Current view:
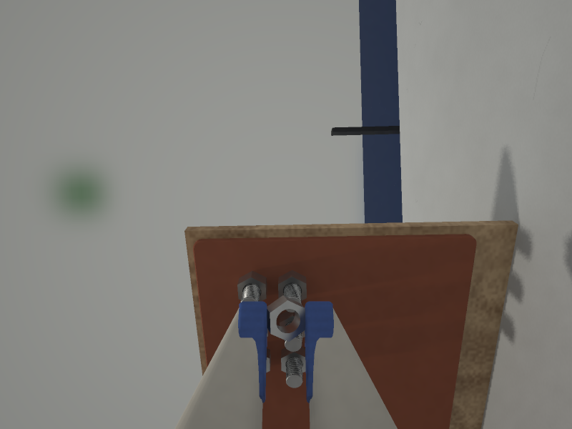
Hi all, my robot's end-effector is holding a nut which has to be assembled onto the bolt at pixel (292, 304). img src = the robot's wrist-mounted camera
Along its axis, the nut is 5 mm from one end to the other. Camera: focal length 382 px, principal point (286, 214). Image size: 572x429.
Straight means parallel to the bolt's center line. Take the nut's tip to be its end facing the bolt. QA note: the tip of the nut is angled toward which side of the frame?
Left
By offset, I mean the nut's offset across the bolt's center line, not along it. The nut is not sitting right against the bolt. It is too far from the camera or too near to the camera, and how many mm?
Too near to the camera, by 7.2 mm.
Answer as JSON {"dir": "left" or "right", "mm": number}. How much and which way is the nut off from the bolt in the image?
{"dir": "left", "mm": 2.5}
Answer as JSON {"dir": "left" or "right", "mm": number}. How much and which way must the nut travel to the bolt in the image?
{"dir": "right", "mm": 2.5}
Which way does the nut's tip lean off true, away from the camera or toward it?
Away
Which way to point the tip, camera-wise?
Toward the camera.
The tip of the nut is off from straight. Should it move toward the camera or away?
toward
